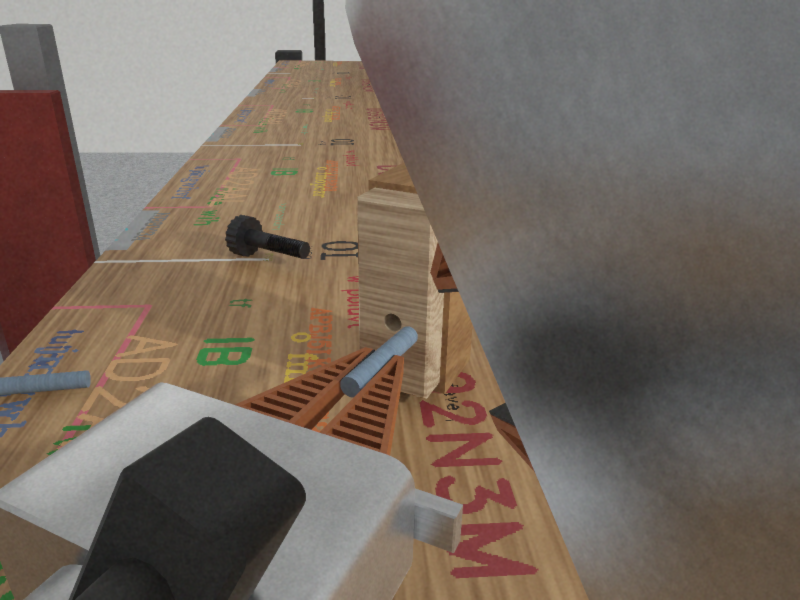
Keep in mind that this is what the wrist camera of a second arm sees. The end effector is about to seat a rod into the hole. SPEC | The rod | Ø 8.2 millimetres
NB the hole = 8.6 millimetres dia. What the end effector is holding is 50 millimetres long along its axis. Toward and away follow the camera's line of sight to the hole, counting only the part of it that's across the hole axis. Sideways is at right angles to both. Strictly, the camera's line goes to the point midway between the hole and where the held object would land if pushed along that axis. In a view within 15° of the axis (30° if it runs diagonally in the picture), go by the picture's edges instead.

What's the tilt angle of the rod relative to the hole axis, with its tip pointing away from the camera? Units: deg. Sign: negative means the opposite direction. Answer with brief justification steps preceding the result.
If it were straight, the rod would be seen about 37° from end-on
It's seen about 35° from end-on
Its rear end leans 37 - 35 = 2° toward the camera, so its tip points away from the camera
Final answer: 2
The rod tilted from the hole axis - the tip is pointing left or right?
Right
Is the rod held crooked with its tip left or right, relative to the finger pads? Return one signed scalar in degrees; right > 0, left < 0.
1
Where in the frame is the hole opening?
(392, 322)
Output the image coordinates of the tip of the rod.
(408, 335)
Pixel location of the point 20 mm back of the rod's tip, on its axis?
(387, 354)
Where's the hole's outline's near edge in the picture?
(398, 316)
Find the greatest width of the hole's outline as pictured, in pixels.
19 px
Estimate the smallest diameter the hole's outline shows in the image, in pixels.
15 px
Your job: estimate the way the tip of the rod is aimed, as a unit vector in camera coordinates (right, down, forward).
[0.44, -0.34, 0.83]
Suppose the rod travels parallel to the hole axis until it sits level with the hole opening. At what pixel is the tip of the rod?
(415, 328)
